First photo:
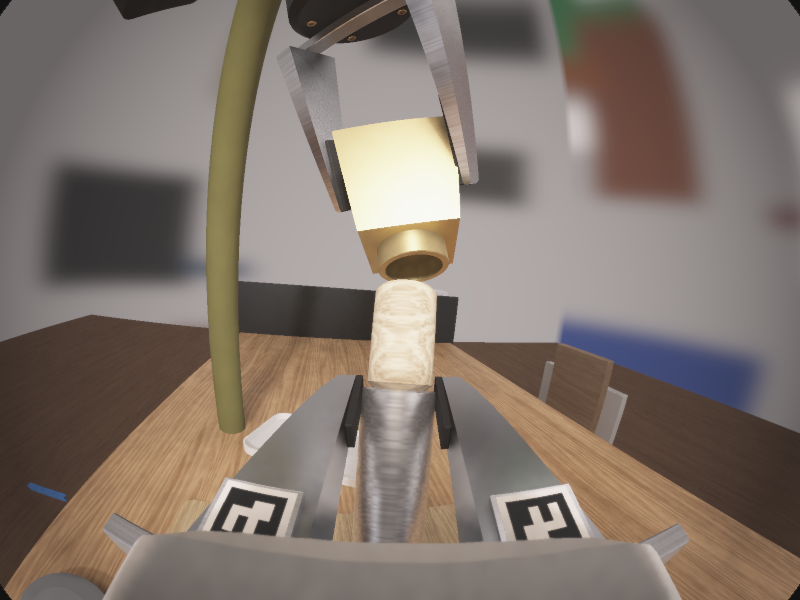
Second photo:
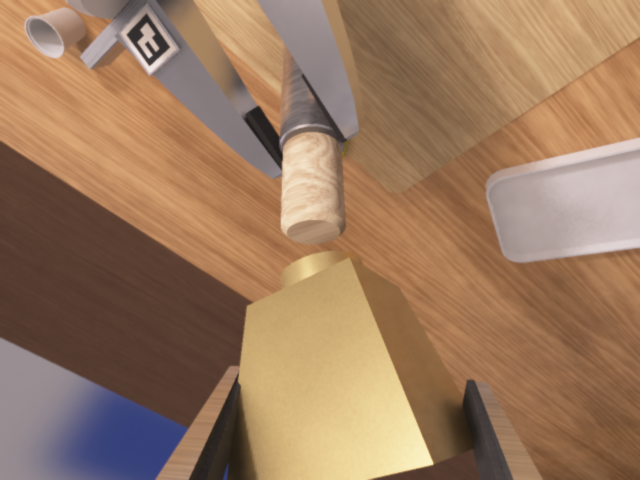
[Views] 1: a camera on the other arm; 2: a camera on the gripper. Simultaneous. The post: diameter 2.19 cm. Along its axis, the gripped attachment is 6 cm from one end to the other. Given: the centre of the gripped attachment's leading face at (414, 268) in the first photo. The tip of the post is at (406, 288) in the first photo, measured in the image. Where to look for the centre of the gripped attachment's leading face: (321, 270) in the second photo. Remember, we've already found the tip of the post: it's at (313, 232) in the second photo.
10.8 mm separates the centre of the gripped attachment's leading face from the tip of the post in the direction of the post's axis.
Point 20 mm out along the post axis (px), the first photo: (410, 239)
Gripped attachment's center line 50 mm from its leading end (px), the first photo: (400, 176)
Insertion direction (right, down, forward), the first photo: [-0.07, 0.95, -0.29]
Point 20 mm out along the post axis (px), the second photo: (314, 289)
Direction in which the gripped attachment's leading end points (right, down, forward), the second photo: [-0.21, -0.84, 0.49]
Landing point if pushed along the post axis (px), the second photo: (320, 242)
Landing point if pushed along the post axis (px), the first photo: (412, 294)
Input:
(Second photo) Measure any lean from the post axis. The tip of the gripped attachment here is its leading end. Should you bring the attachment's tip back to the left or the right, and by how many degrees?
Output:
The right, 11°
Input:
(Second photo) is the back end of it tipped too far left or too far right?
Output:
right
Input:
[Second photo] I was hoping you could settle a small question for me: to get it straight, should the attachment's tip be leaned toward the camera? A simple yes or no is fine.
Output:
Yes
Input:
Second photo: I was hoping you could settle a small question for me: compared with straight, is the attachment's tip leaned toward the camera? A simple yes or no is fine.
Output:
No
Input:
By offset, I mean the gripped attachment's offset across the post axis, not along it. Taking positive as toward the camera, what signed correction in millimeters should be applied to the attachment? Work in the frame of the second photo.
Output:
+7.2 mm
